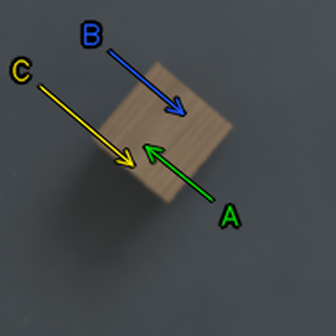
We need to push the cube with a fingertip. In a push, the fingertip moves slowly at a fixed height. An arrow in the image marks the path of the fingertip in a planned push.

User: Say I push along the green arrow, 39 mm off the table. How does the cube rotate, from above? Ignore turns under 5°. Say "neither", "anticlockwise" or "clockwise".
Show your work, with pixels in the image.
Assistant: The push goes from (212, 200) to (146, 146).
In the image, it goes mostly left.
The center of mass is at (162, 135).
The push's line passes below the center of mass.
Pushing left, below the center of mass, turns it clockwise.
Answer: clockwise
